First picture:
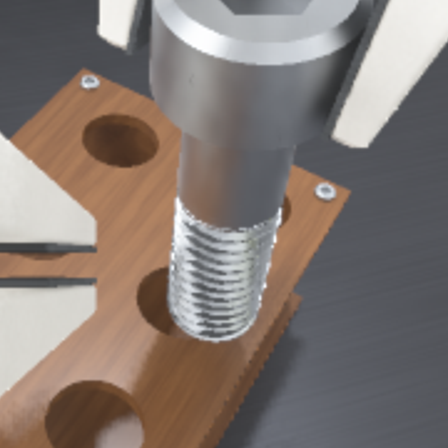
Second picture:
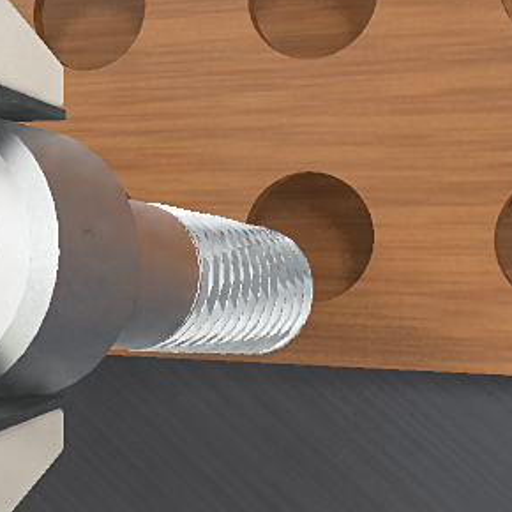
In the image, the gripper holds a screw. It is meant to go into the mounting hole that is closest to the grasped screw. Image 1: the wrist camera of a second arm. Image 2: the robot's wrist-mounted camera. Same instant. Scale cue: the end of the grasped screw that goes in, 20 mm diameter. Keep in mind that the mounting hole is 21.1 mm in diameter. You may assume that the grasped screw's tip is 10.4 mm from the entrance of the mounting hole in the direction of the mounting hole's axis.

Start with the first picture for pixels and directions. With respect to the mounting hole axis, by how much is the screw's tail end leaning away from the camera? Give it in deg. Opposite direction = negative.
-5.9
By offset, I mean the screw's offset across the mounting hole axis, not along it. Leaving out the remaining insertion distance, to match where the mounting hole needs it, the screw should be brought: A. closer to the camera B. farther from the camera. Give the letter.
B
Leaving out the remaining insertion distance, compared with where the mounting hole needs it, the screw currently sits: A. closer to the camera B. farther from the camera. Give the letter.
A
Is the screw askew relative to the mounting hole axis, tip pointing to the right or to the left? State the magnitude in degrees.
right, 5.3°
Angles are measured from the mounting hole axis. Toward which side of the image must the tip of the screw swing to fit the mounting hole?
Left
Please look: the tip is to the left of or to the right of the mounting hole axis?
right
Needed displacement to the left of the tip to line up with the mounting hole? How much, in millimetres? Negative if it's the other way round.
+7
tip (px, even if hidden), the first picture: [212, 305]
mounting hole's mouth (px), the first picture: [181, 301]
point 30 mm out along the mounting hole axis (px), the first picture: [206, 213]
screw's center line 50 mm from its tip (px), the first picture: [237, 146]
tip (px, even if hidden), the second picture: [256, 290]
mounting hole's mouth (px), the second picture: [307, 237]
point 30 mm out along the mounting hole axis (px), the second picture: [250, 234]
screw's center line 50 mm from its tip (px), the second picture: [90, 270]
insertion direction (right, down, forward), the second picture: [0.45, 0.00, 0.89]
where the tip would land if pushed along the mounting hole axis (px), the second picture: [275, 288]
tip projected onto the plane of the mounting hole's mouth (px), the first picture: [203, 333]
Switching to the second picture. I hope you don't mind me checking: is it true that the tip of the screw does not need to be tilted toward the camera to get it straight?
Yes
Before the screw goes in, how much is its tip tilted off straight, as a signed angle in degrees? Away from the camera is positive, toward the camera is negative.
-6.8°
